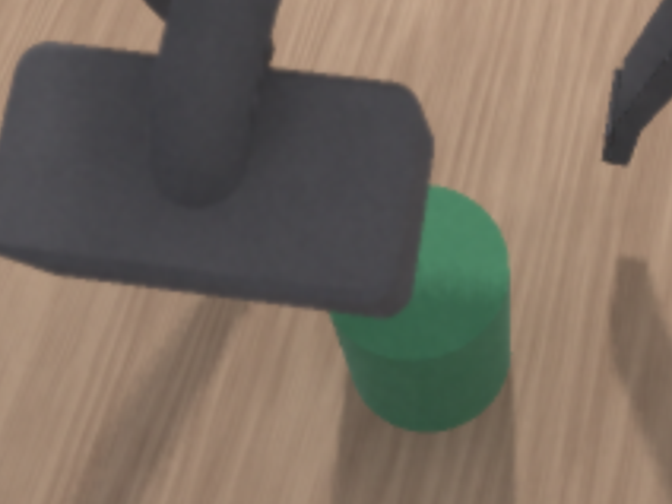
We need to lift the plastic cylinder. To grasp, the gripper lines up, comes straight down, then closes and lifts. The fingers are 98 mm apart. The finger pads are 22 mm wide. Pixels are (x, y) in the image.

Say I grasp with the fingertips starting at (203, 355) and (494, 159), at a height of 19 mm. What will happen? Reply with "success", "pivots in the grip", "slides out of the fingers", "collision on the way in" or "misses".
slides out of the fingers
